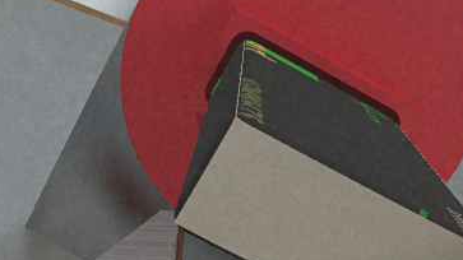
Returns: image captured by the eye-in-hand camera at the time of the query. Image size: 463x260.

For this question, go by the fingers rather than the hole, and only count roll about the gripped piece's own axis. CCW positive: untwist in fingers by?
+28°

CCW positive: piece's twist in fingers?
-28°
